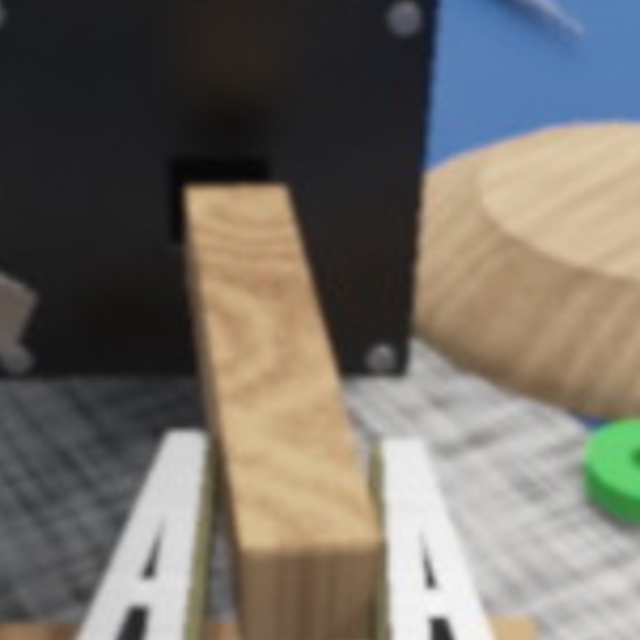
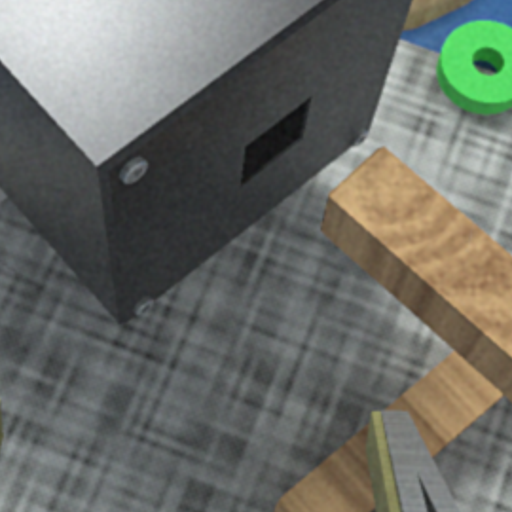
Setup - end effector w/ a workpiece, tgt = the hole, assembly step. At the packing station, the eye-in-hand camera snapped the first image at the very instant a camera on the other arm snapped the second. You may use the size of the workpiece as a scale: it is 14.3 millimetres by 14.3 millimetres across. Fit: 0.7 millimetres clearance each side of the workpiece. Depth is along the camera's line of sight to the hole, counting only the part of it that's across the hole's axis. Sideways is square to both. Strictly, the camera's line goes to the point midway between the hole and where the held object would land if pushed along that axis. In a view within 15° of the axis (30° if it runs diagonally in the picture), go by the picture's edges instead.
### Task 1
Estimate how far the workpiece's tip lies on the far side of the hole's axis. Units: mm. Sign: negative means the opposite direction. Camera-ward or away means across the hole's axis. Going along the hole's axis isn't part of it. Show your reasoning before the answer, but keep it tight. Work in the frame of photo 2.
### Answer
Photo 2: tip at (348, 187), hole at (275, 142)
Photo 1: tip at (234, 229), hole at (218, 204)
Let g be the gap along the axis, d the offset away from photo 2's camera, and s the offset to the right in photo 2
s ≈ 4.0 mm
In photo 2 it looks 15.4 mm out along the axis: 0.95 g + 0.31 d = 15.4
In photo 1 it looks 3.7 mm out along the axis: 0.47 g + 0.82 d - 0.34 s = 3.7
Solving: g = 17.5 mm, d = -3.8 mm
So: -3.8
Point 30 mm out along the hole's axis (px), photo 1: (221, 301)
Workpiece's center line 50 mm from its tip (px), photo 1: (272, 415)
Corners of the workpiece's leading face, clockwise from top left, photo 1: (191, 191), (278, 188), (277, 265), (192, 268)
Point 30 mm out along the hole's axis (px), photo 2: (382, 253)
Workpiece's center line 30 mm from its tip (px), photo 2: (471, 295)
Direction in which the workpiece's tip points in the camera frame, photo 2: [-0.70, -0.68, 0.22]
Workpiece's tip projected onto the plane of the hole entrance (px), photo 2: (286, 122)
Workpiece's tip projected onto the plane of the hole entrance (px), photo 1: (232, 176)

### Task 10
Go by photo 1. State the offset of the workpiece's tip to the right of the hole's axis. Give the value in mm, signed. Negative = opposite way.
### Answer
2.4

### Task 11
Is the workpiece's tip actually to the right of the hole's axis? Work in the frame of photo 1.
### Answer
Yes
